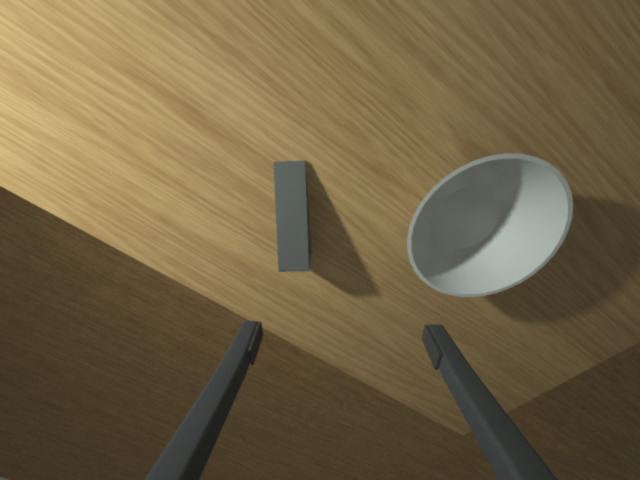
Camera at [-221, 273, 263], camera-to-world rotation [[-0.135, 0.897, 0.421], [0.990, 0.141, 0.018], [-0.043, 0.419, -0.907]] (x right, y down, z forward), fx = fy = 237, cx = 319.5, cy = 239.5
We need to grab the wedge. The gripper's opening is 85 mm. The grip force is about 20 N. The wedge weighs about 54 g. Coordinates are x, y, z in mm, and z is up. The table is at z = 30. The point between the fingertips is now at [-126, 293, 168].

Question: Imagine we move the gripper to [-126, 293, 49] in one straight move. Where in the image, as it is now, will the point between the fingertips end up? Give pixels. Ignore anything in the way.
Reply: [336, 238]

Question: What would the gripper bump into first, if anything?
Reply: The wedge
